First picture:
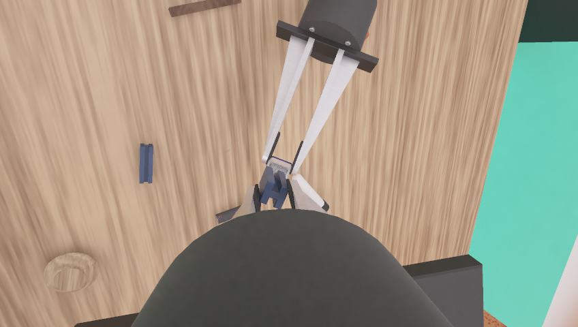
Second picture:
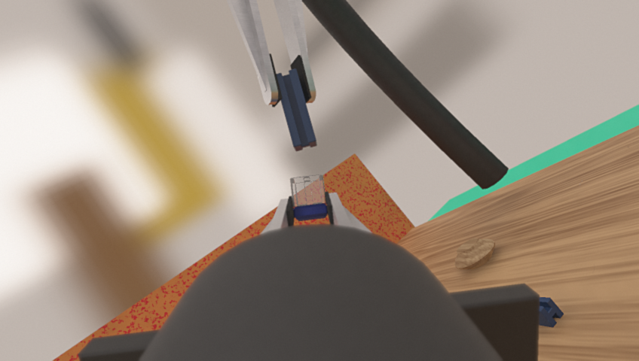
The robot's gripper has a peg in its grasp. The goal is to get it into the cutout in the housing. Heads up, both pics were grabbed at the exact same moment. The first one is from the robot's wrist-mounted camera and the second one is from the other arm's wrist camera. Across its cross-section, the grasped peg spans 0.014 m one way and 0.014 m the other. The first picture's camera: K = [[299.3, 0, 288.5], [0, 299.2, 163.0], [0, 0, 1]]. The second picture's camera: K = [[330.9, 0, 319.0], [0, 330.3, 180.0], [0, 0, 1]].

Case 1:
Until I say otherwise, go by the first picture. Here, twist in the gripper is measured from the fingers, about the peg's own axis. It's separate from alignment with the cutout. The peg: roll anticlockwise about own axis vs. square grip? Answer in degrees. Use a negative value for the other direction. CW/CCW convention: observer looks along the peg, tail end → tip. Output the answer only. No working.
-31.2
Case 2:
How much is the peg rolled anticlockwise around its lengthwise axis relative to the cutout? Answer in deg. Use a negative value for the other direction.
-2.0
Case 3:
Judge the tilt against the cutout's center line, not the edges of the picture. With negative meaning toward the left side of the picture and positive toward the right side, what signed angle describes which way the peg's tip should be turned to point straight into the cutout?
+9.3°
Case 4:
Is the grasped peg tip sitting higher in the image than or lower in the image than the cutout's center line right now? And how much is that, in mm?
higher, 3.2 mm
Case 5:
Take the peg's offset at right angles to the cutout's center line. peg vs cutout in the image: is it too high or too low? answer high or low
high
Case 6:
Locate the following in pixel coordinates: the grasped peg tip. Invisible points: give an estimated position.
(271, 177)
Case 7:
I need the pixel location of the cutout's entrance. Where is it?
(275, 175)
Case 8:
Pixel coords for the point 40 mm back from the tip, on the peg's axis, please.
(273, 192)
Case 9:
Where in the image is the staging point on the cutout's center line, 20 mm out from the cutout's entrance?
(272, 181)
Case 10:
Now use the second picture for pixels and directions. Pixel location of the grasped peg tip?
(305, 146)
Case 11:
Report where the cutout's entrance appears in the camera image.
(306, 179)
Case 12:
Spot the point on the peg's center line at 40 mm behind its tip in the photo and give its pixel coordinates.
(288, 85)
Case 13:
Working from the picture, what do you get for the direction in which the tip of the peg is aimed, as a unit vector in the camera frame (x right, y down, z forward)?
[0.27, 0.96, -0.12]
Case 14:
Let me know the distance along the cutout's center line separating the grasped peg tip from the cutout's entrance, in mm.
19.6 mm
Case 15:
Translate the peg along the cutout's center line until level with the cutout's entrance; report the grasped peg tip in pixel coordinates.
(309, 177)
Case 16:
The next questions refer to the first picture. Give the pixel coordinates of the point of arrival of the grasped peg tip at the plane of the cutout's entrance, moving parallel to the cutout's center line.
(274, 171)
